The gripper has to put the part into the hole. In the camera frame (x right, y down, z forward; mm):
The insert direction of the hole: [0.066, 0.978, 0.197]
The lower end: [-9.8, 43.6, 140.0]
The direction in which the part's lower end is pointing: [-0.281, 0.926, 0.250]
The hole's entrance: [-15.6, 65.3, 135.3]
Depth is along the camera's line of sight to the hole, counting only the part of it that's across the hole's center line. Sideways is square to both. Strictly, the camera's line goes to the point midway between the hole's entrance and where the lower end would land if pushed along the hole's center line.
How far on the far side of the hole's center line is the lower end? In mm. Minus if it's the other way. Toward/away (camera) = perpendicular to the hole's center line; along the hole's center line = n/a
+7.8
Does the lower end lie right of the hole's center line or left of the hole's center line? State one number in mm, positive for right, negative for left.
+8.3
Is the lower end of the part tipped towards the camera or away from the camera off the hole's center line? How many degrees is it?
away, 7°
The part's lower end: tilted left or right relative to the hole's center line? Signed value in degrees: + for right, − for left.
-19
